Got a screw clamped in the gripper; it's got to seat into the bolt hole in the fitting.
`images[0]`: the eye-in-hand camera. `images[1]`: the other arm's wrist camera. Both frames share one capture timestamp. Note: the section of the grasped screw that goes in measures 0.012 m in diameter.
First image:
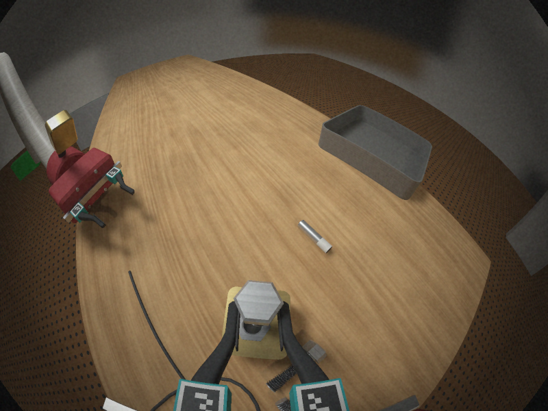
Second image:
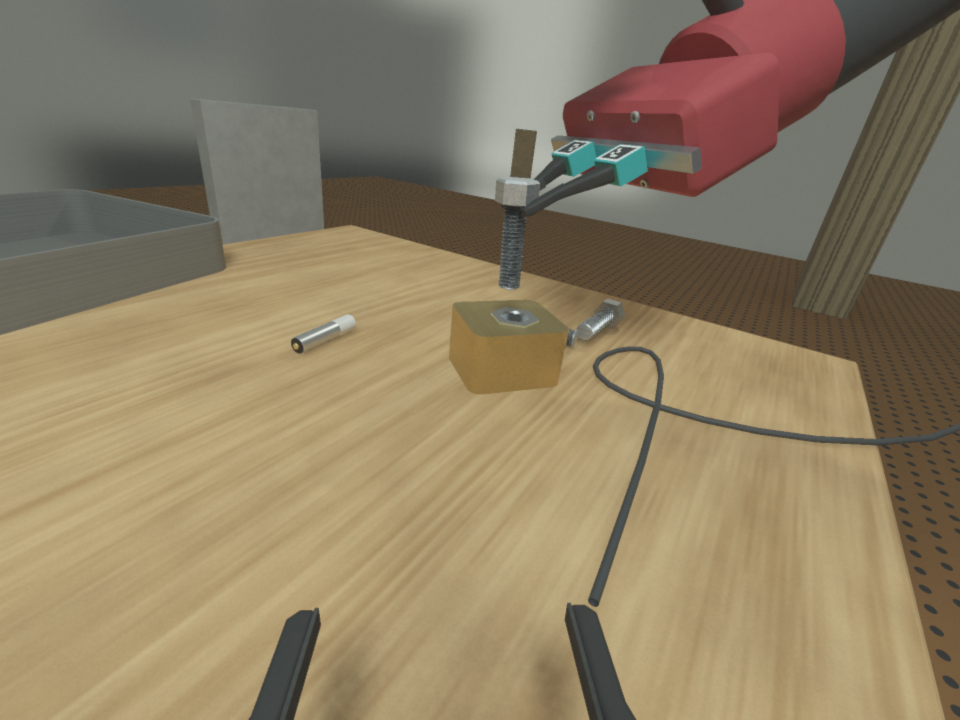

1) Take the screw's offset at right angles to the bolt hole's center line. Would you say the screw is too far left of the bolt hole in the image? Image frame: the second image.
Yes

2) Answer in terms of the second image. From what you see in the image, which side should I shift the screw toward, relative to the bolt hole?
The right

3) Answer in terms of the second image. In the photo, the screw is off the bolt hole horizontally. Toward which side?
The left side

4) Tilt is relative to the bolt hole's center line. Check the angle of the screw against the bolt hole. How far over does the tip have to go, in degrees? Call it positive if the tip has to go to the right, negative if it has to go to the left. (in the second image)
-2°

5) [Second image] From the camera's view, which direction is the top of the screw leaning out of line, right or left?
Left

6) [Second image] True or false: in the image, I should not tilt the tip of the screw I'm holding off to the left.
False

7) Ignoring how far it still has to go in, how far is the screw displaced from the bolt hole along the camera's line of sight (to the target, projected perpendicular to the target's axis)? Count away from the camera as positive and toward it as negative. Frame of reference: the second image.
+2 mm

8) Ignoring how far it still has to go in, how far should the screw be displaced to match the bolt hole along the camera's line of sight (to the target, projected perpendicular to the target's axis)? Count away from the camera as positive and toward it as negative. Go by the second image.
-2 mm
